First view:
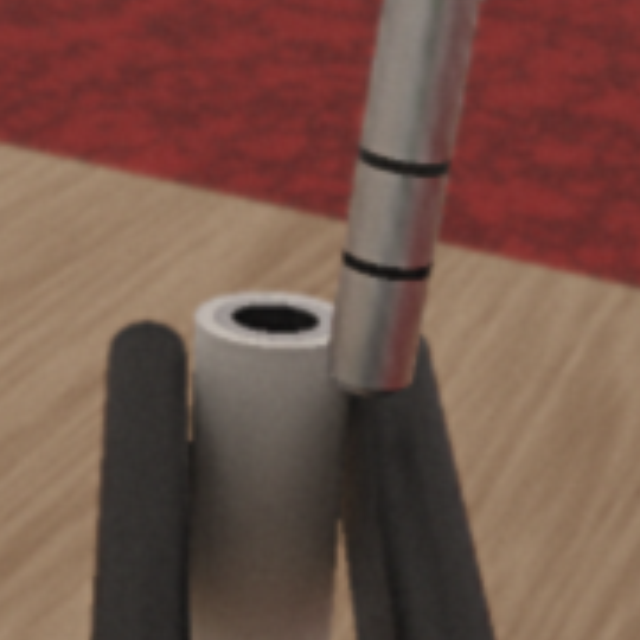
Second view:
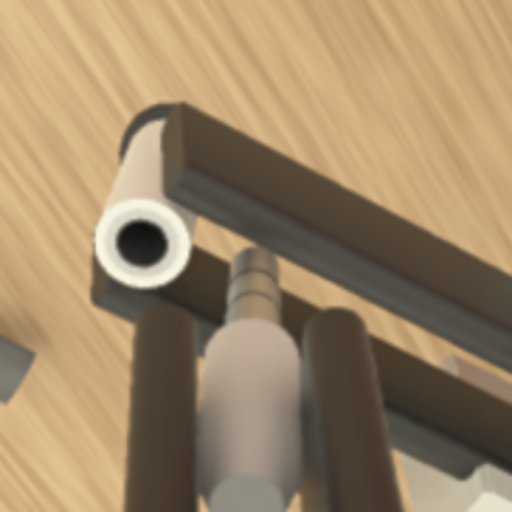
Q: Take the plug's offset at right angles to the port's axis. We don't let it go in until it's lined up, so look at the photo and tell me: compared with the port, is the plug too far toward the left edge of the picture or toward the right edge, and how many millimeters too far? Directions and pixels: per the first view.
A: Toward the right edge, 7.0 mm
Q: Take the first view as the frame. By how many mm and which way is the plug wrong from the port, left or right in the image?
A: 7.0 mm right
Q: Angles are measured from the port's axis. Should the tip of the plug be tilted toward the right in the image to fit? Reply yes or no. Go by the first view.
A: yes
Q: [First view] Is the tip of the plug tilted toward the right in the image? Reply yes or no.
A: no
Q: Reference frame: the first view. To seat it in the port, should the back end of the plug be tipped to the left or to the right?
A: left
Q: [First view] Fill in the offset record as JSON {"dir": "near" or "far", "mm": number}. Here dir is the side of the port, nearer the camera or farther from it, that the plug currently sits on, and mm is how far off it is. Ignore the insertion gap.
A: {"dir": "near", "mm": 13.3}
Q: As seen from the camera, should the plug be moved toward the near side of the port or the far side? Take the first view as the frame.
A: far
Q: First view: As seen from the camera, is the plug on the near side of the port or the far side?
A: near
